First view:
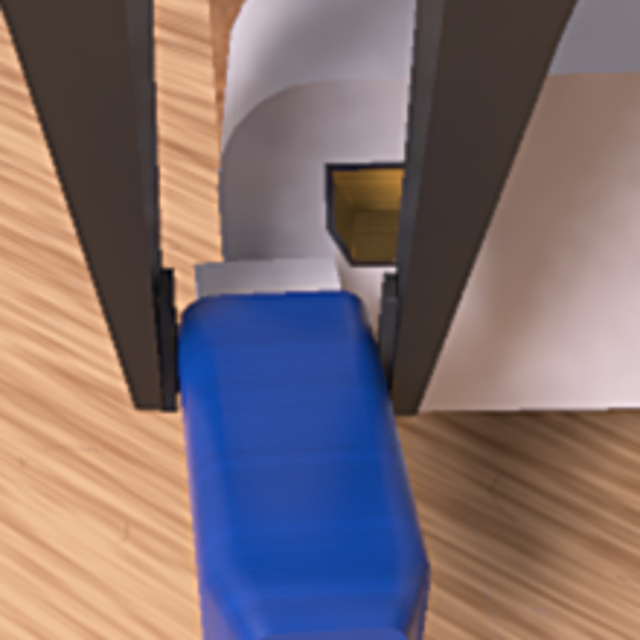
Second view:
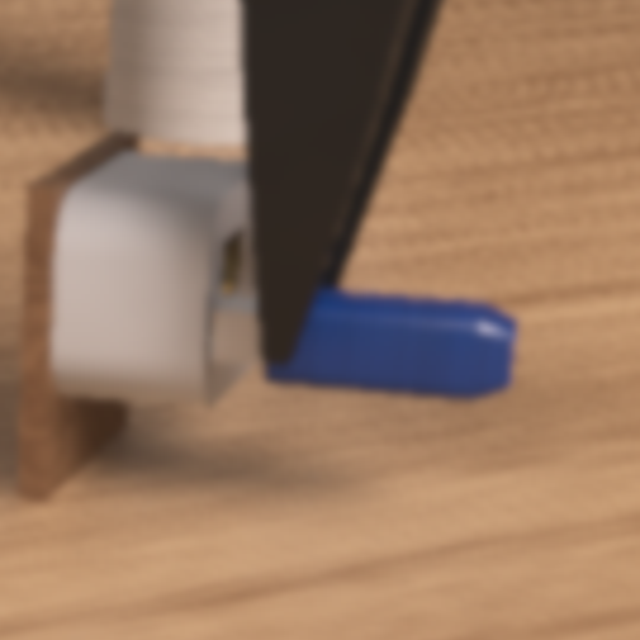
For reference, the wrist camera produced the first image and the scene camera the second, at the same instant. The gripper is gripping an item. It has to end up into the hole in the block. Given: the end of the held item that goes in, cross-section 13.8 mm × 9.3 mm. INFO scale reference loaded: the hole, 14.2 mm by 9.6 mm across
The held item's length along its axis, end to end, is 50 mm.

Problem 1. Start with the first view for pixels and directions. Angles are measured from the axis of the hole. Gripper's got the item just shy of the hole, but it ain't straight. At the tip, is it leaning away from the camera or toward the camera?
Toward
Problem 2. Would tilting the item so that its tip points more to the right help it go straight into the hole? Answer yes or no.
yes
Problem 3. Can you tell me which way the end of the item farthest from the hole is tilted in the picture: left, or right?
Right
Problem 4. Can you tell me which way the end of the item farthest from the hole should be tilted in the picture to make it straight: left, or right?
Left
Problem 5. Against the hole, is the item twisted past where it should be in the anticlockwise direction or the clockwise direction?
clockwise
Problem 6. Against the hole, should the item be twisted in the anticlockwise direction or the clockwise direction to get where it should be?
anticlockwise
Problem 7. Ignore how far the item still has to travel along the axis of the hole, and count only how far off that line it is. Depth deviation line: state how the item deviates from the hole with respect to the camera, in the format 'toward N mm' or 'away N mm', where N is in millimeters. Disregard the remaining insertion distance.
away 8.2 mm
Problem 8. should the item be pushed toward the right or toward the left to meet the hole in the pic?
toward the right
